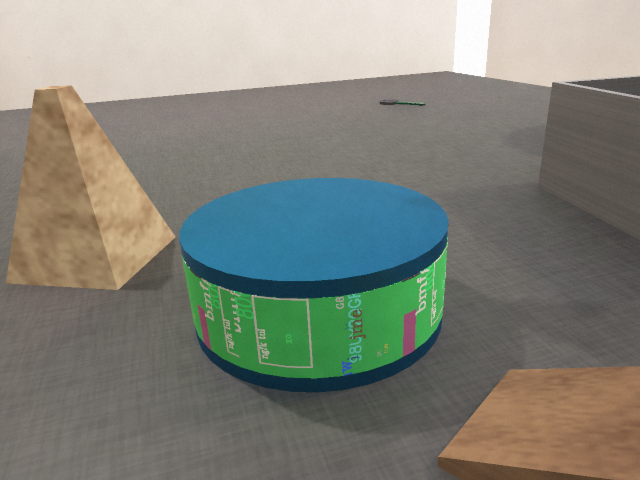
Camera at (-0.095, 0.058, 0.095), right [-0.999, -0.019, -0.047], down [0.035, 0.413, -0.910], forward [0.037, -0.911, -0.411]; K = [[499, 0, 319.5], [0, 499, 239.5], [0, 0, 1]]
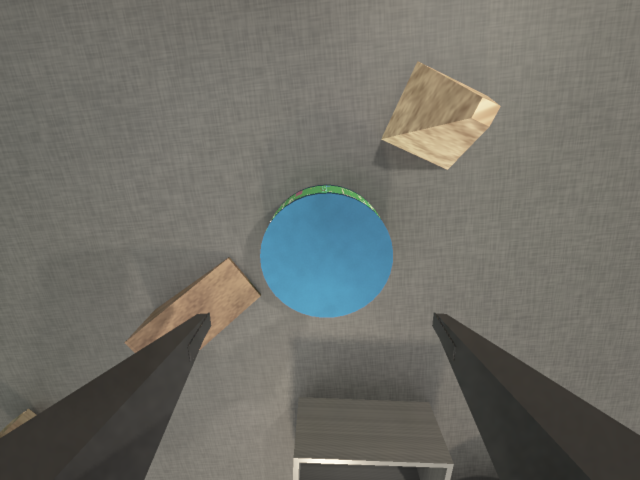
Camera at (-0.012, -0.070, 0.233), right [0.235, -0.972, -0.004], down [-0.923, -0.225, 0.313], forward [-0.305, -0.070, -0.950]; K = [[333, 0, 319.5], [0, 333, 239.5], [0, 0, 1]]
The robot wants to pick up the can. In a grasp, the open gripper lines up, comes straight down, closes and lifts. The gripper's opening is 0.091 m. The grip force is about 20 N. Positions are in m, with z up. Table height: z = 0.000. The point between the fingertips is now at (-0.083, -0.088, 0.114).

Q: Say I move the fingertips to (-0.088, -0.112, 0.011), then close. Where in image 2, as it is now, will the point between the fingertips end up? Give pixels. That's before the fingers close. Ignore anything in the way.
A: (352, 254)

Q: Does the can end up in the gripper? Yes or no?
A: No

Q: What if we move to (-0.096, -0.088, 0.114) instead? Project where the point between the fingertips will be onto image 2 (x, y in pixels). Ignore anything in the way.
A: (314, 345)

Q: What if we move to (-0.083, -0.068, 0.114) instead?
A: (275, 309)

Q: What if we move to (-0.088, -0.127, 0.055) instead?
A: (385, 286)

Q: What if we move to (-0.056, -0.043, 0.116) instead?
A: (220, 235)
